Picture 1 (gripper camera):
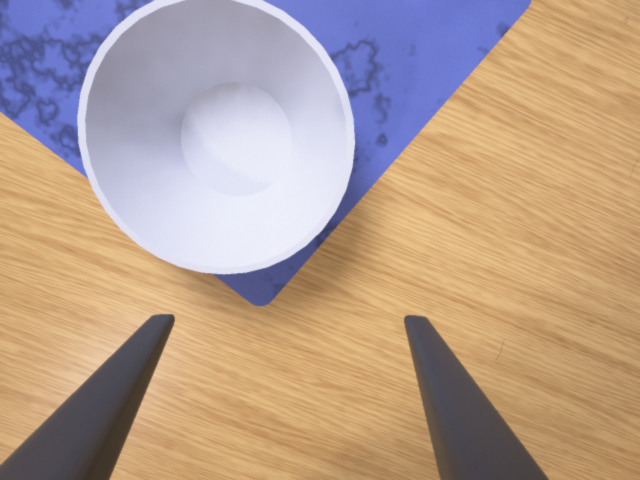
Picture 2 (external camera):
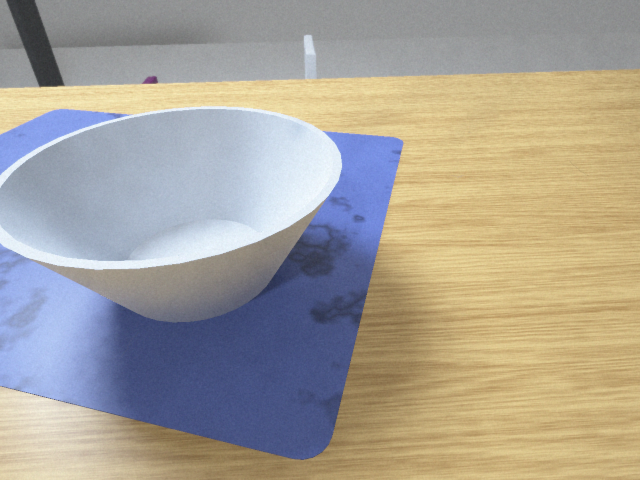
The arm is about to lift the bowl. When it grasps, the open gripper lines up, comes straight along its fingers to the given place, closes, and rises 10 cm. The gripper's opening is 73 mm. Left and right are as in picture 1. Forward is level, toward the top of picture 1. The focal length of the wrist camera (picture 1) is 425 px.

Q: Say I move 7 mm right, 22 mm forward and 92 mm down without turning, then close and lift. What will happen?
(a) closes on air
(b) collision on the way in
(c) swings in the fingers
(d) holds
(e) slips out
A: c
